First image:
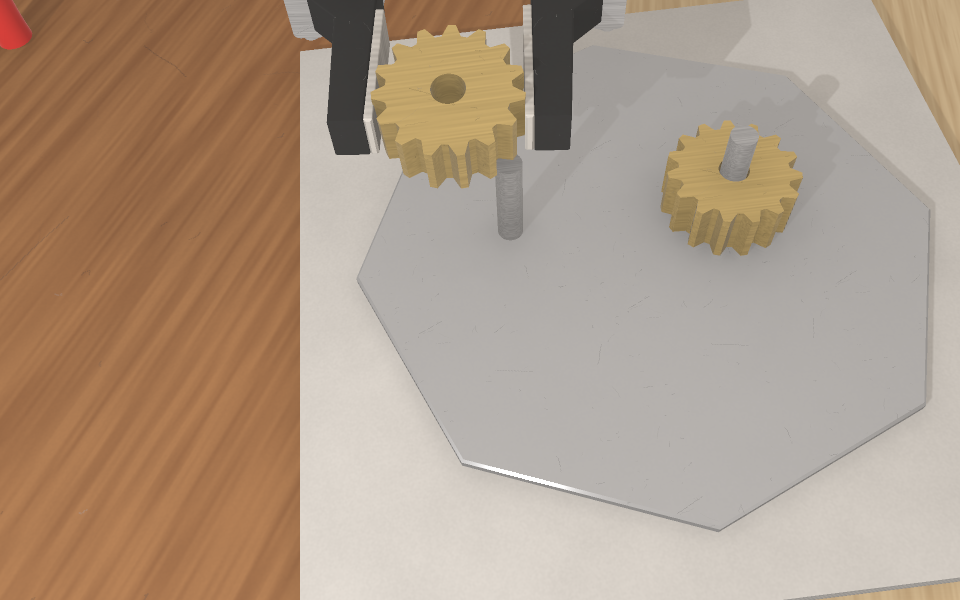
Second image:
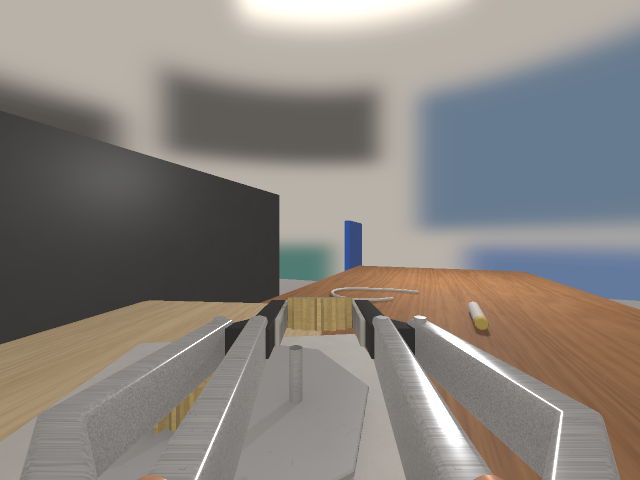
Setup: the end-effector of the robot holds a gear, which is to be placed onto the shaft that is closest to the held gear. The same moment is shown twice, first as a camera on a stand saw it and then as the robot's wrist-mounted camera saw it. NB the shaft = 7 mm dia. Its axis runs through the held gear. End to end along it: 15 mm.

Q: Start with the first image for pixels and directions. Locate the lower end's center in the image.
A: [453, 124]

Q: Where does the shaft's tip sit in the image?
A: [508, 163]

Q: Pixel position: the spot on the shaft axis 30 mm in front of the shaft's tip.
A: [505, 73]

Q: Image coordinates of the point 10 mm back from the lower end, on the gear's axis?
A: [449, 101]

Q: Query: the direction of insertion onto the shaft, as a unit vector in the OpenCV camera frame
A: [0.05, 0.54, 0.84]

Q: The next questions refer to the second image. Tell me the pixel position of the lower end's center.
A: [320, 326]

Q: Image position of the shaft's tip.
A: [295, 347]

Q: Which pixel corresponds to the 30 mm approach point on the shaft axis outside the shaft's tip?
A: [295, 291]

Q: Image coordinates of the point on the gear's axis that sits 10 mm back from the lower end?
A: [320, 306]

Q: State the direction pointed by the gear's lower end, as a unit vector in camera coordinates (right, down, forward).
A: [0.00, 0.98, -0.18]

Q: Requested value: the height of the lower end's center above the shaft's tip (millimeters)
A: 12.0

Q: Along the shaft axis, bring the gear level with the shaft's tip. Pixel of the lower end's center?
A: [320, 349]

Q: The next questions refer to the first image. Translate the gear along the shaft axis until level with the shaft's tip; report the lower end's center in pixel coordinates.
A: [456, 157]

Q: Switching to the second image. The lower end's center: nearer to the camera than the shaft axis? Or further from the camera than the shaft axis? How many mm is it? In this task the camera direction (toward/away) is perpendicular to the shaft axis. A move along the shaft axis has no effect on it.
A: 2.7 mm nearer

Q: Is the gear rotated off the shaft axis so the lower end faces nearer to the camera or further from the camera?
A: nearer
